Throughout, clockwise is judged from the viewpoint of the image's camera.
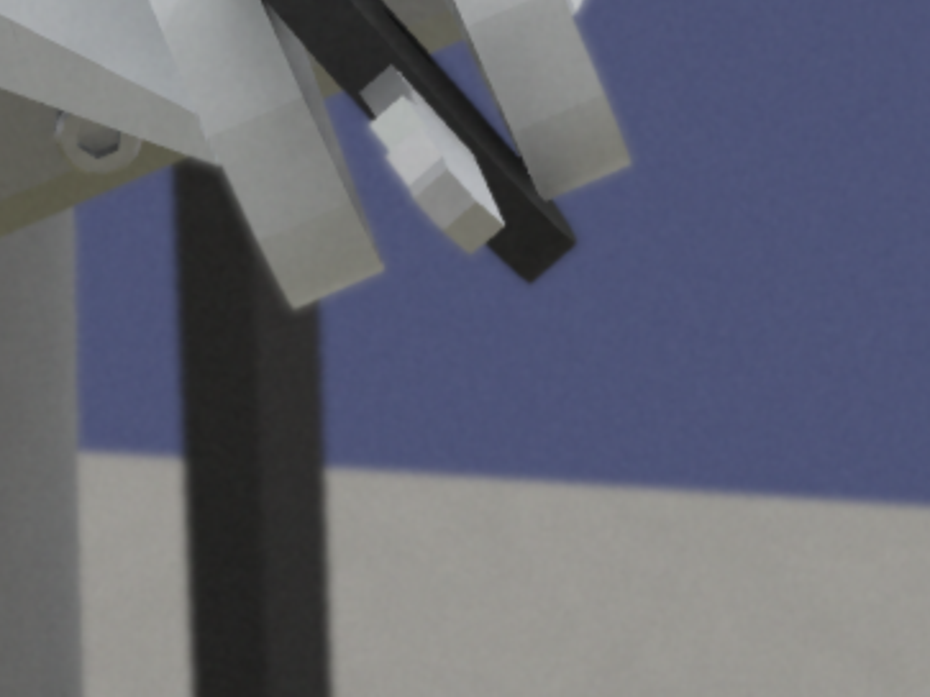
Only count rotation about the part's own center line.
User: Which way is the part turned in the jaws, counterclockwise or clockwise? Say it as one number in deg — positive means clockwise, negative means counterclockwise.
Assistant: -18

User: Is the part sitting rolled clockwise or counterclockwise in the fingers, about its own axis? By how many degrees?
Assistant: counterclockwise, 18°
